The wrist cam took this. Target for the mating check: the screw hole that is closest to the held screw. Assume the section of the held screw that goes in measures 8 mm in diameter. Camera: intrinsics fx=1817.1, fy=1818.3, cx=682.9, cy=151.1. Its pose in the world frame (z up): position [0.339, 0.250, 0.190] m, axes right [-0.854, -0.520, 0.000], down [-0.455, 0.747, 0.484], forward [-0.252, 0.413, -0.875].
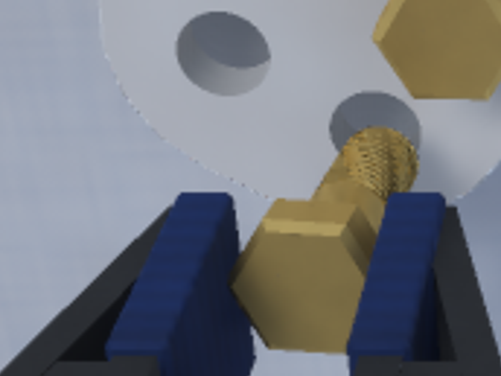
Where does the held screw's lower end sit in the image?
(381,160)

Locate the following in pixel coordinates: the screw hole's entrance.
(375,132)

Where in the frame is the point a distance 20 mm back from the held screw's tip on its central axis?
(333,240)

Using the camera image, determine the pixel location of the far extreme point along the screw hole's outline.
(364,169)

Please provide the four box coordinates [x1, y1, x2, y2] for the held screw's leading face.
[344, 125, 418, 195]

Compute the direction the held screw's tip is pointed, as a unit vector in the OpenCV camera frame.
[0.06, -0.36, 0.93]

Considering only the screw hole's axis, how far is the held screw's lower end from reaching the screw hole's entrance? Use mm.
4.8 mm

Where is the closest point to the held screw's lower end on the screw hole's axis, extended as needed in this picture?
(368,154)

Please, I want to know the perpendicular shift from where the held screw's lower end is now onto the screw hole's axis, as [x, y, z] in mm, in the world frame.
[1.4, 0.0, 0.0]

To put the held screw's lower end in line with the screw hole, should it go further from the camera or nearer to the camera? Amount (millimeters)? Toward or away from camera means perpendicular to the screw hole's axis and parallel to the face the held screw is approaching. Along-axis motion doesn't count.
Nearer, 0.3 mm

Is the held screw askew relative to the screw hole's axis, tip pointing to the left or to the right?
Right

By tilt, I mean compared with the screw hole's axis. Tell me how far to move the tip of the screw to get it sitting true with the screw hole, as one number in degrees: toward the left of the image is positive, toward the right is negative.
6°

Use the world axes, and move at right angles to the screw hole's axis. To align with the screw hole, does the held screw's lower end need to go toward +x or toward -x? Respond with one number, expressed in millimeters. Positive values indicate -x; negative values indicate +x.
-1.4

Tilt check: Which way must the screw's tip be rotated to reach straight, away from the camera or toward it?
The tip must be rotated 6° toward the camera.

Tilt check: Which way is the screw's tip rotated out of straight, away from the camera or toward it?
The tip is rotated 6° away from the camera.

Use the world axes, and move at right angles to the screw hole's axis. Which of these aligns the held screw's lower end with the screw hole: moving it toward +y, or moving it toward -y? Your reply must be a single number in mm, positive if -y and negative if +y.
0.0

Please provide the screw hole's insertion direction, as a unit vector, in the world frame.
[0.00, 0.00, -1.00]

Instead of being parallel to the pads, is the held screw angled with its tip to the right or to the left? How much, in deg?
Right, 4°
